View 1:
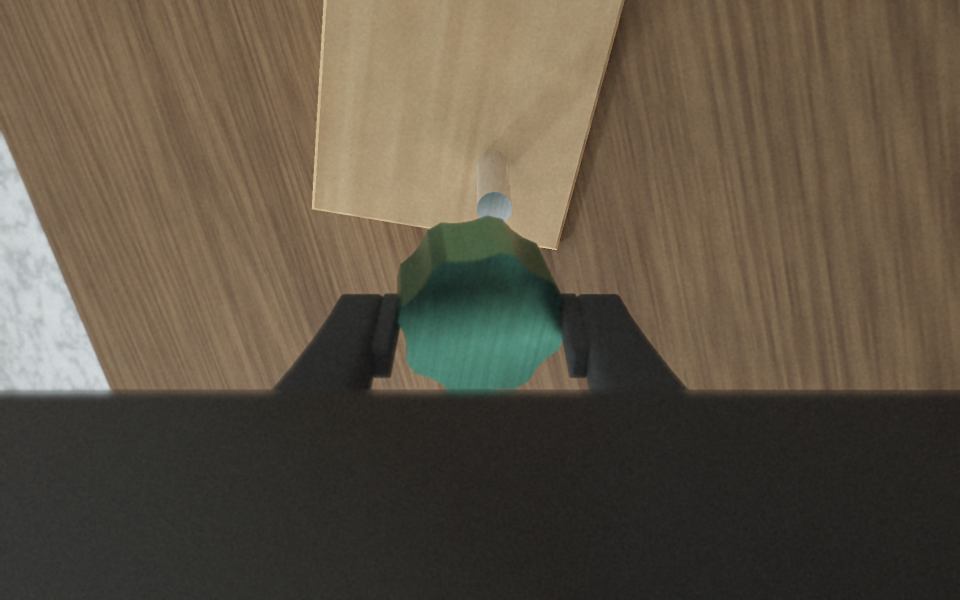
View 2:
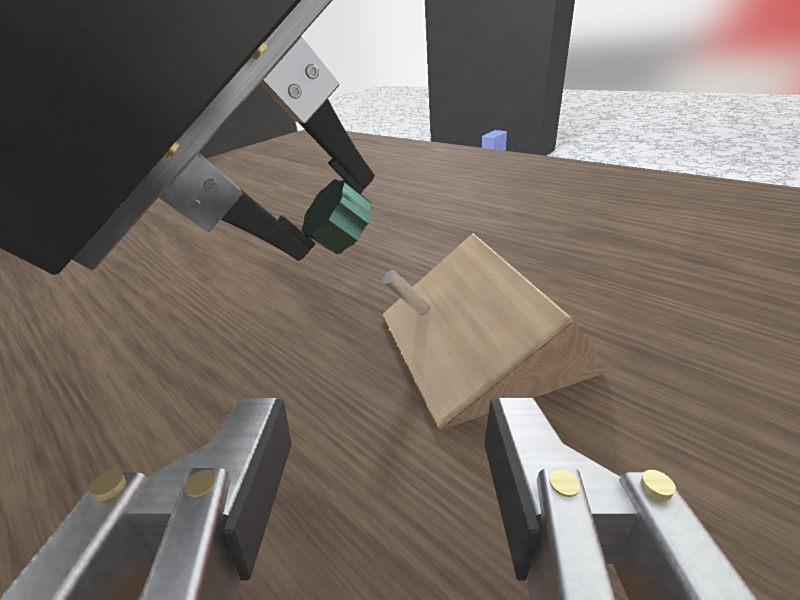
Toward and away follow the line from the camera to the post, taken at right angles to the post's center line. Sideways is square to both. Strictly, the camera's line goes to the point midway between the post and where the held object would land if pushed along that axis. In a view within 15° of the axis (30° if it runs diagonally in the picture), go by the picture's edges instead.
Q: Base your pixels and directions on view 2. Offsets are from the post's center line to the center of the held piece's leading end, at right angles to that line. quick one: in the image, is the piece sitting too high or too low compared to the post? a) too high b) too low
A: a
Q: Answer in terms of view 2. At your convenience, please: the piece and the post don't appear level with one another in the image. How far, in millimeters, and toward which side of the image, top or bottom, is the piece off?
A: Toward the top, 4.0 mm
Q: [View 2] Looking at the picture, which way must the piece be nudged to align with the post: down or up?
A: Down
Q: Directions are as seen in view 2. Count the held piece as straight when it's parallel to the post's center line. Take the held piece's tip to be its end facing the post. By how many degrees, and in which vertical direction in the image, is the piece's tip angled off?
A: 7° up
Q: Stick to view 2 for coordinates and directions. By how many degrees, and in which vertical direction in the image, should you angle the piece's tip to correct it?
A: 7° down
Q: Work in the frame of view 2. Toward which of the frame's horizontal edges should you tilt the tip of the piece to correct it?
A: Toward the bottom edge
